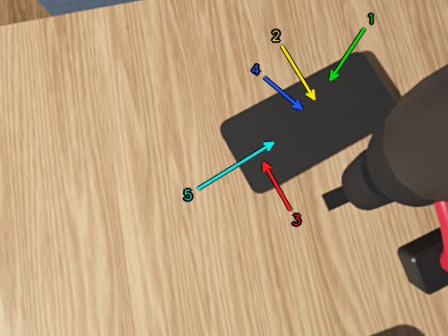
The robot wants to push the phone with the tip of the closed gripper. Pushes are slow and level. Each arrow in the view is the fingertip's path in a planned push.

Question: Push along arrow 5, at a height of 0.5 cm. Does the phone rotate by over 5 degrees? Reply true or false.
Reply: false
